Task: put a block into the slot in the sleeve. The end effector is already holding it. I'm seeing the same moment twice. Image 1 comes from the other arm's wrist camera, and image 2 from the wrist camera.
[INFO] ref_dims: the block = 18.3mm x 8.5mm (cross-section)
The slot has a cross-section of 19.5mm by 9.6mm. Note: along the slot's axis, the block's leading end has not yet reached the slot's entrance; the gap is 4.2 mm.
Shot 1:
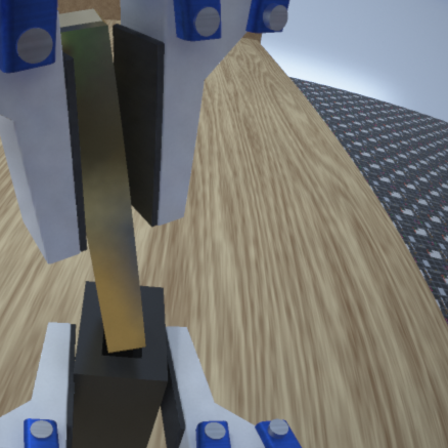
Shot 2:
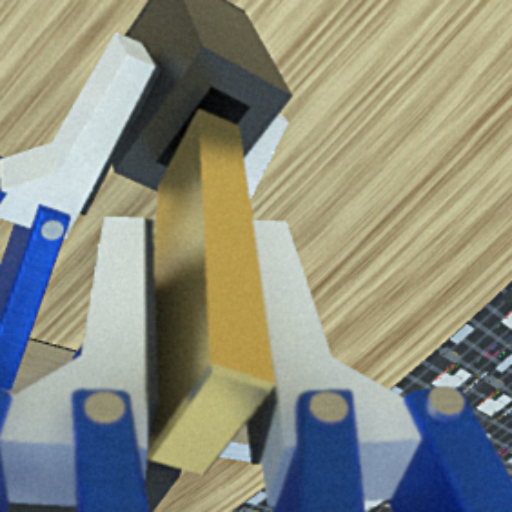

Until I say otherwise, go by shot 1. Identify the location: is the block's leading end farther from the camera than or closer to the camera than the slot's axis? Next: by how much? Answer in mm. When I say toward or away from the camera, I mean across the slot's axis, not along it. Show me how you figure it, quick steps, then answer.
Shot 1: tip at [122, 322], slot at [123, 326]
Shot 2: tip at [197, 155], slot at [202, 134]
Let g be the gap along the axis, d the offset away from shot 1's camera, and s the offset to the right in shot 1
s ≈ -0.2 mm
In shot 1 it looks 1.0 mm out along the axis: 0.68 g + 0.74 d = 1.0
In shot 2 it looks 3.5 mm out along the axis: 0.56 g - 0.48 d + 0.67 s = 3.5
Solving: g = 4.3 mm, d = -2.6 mm
Answer: closer, 2.6 mm

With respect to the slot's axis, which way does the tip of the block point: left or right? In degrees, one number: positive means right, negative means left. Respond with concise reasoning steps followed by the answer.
Tip at [122, 322]
50 mm back along its center line: [92, 123]
If it were straight, that would be at [147, 123]
The difference has a component of 54.5 px left
At about 5.74 px/mm, that's 54.5 / 5.74 = 9.5 mm
Its rear end leans asin(9.5 / 50) = 11° that way, so its tip points right
Answer: 11

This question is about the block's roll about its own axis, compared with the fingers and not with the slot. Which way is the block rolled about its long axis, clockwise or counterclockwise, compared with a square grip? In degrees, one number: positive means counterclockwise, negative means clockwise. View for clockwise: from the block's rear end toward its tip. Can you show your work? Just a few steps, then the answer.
Across its tip, its midline runs from [108, 324] to [137, 320]
Square in the fingers, that would run from [109, 328] to [135, 316]
So it's rolled about 21° clockwise
Answer: -21

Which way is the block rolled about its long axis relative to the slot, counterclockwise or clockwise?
counterclockwise
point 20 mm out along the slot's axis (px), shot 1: [131, 265]
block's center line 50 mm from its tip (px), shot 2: [204, 325]
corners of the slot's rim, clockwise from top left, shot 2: [211, 85], [251, 106], [194, 180], [155, 161]
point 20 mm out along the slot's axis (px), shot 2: [223, 195]
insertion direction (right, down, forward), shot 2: [-0.13, -0.49, 0.86]
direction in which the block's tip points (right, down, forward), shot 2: [0.03, -0.40, 0.91]
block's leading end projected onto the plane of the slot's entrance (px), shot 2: [193, 143]
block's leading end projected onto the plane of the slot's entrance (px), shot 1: [121, 334]
